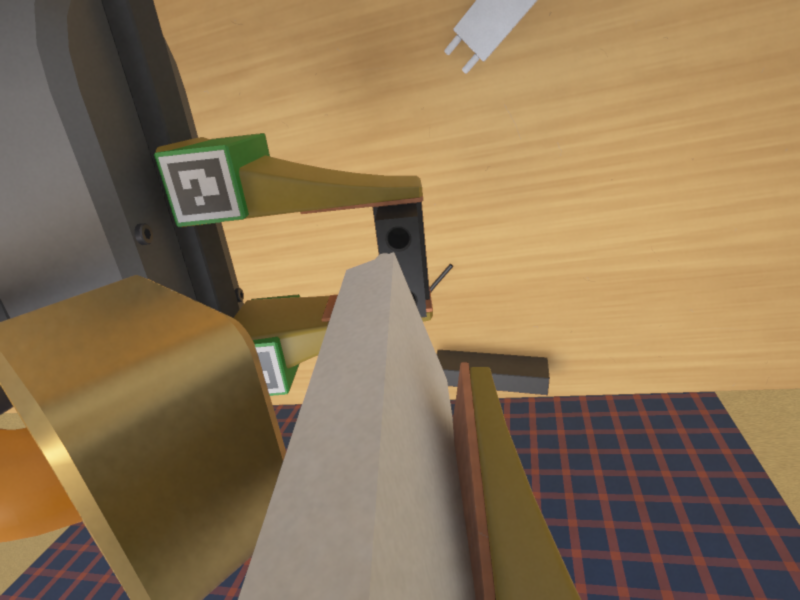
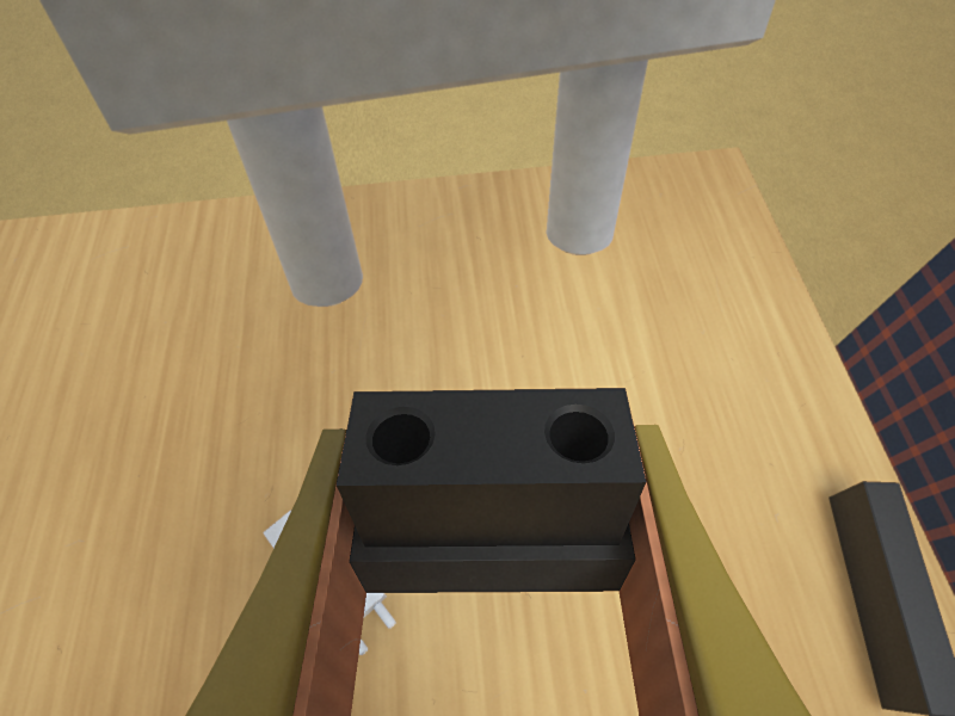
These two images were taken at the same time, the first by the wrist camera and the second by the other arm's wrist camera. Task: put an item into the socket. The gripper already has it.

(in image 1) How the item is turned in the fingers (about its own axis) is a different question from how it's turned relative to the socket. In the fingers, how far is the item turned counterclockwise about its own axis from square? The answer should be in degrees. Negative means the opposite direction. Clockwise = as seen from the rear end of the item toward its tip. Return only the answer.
+20

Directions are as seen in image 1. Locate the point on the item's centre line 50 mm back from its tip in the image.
(395, 488)

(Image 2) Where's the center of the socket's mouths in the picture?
(489, 433)

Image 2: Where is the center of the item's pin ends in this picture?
(458, 263)

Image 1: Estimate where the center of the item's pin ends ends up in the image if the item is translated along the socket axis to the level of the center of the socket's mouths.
(401, 264)

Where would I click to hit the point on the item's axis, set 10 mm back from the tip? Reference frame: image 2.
(448, 109)

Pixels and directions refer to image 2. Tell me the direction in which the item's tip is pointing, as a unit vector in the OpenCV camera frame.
[0.03, 0.65, 0.76]

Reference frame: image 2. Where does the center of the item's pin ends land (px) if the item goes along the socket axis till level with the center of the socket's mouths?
(469, 434)

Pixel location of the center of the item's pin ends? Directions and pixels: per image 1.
(400, 297)

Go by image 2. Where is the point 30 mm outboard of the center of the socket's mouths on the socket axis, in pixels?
(484, 111)

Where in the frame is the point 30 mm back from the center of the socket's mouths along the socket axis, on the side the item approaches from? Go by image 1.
(400, 328)

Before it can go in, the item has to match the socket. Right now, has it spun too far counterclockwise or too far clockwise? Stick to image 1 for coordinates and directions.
counterclockwise

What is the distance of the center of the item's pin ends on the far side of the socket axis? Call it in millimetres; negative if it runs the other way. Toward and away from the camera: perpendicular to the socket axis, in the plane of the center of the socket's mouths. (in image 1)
-1.8

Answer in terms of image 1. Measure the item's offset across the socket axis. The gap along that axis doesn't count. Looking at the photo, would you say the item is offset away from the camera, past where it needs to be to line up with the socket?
No

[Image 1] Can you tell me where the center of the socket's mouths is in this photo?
(402, 271)

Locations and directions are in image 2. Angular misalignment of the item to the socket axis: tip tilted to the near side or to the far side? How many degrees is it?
0°
